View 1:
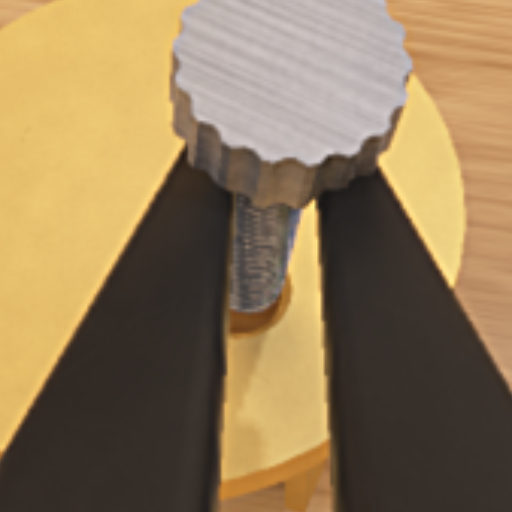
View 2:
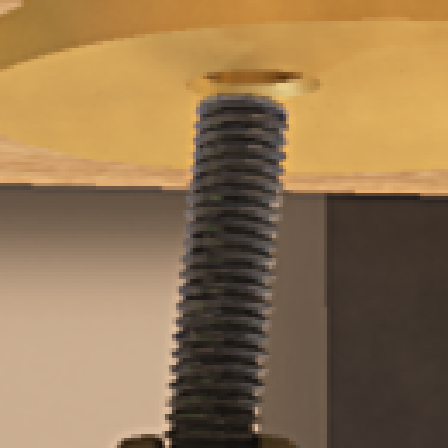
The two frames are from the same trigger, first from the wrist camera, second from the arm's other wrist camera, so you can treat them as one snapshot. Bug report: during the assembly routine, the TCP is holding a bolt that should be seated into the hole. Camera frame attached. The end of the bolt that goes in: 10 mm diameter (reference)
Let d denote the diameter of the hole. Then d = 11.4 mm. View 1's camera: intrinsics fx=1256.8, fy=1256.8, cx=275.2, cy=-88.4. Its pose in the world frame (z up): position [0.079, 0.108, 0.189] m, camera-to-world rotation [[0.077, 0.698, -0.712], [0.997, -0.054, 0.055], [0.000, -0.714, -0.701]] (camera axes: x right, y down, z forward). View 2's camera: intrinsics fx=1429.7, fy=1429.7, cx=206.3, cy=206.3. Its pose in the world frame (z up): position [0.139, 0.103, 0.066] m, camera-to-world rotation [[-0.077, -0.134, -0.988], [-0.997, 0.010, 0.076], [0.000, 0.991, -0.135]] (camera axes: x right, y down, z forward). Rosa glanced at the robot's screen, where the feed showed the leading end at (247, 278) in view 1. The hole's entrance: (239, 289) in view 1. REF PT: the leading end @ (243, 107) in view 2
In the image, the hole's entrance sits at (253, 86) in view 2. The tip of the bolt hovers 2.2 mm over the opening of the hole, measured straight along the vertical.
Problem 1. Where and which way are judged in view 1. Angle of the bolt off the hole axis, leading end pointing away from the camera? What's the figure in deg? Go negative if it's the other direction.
7.5

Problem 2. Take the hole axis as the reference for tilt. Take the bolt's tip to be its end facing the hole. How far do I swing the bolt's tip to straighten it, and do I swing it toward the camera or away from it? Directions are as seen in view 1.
7.5°, toward the camera

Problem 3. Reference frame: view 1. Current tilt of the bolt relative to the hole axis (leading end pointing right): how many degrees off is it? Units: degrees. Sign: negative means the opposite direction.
-5.3

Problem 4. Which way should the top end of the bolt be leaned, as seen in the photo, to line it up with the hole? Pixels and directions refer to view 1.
Left
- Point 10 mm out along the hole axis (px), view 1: (238, 250)
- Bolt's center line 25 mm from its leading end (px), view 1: (263, 196)
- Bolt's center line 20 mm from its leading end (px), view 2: (225, 294)
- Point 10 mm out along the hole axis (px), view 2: (254, 180)
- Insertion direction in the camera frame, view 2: [0.00, -0.99, 0.13]
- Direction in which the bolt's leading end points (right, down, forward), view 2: [0.10, -0.96, 0.26]
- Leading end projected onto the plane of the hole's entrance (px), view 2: (243, 86)
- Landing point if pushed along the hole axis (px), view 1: (247, 286)

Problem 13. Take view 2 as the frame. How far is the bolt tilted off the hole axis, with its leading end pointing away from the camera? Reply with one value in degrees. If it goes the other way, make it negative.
7.4

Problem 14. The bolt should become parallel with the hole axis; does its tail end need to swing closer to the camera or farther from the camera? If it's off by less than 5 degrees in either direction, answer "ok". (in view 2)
Farther
